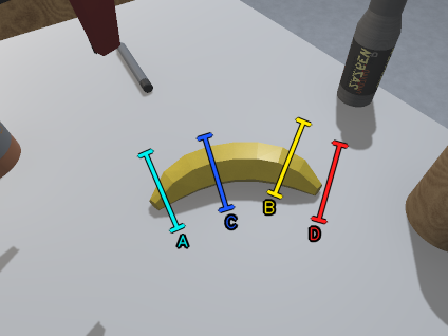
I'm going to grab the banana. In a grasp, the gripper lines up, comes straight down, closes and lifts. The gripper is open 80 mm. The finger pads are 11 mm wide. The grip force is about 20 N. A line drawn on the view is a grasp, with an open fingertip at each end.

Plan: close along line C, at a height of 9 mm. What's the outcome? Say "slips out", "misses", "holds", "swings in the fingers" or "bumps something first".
holds
